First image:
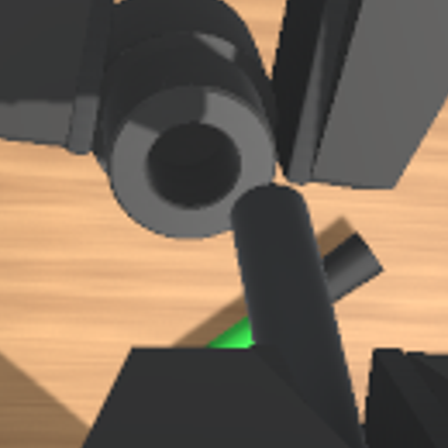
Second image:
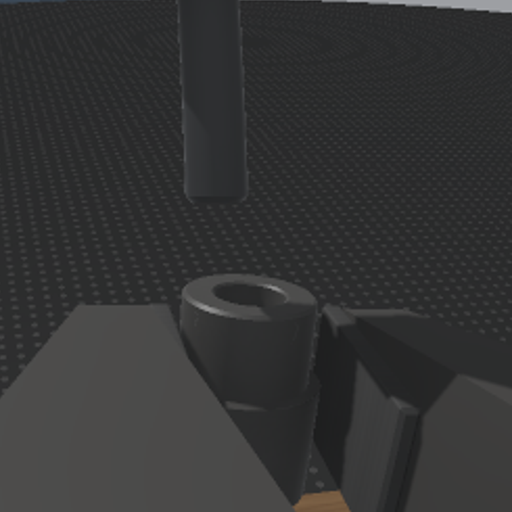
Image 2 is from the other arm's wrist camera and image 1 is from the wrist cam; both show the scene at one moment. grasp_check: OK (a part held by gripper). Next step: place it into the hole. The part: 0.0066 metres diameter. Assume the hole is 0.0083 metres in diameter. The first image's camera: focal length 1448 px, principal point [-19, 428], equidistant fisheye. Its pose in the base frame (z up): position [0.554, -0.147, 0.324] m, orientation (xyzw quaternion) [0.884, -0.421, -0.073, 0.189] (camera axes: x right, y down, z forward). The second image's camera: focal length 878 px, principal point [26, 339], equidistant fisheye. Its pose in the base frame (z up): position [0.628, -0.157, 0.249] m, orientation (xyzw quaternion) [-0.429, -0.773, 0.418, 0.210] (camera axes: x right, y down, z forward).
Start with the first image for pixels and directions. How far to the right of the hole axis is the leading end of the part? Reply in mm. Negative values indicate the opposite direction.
5.4
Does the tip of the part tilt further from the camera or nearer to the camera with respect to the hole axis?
Nearer
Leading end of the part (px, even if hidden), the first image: [268, 210]
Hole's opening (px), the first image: [192, 166]
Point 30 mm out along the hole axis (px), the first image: [230, 346]
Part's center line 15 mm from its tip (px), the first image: [295, 334]
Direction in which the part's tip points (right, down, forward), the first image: [0.00, -0.73, 0.68]
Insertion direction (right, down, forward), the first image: [0.03, -0.58, 0.81]
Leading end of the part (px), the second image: [216, 201]
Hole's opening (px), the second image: [250, 293]
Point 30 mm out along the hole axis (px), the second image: [268, 21]
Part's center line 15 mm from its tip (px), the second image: [211, 60]
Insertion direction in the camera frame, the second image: [-0.01, 0.93, 0.37]
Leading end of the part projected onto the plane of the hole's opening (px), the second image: [209, 298]
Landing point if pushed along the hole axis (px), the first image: [251, 155]
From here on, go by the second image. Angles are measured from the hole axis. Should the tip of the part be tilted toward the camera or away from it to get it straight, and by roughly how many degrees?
Away from the camera, 10°
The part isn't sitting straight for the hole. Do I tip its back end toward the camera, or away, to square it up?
Toward
